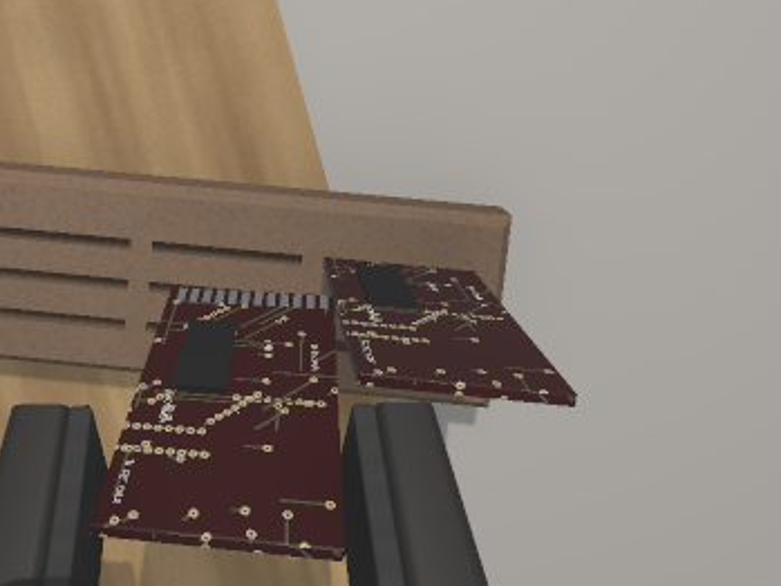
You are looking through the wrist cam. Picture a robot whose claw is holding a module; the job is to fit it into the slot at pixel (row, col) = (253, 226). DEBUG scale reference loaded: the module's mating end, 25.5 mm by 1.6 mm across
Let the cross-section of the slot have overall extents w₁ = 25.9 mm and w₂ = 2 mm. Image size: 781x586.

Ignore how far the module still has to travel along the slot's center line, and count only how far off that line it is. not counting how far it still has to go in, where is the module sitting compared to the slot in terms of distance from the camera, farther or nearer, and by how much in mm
farther, 2.8 mm
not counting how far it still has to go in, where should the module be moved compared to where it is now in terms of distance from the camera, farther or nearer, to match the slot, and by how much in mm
nearer, 2.8 mm
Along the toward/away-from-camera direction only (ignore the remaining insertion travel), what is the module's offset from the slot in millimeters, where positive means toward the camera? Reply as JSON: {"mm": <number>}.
{"mm": -2.8}
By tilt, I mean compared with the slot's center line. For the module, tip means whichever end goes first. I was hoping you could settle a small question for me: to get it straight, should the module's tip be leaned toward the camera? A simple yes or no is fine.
No
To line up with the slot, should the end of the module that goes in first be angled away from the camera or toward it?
away
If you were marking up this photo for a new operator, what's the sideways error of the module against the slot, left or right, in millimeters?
Right, 4.4 mm
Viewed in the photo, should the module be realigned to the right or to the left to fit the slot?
Left
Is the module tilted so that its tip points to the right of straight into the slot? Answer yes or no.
yes
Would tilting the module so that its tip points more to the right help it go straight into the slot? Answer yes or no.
no
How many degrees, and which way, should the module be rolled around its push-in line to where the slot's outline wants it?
5.0° clockwise.
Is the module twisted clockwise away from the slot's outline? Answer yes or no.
No
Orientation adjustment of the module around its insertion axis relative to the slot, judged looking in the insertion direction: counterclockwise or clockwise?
clockwise
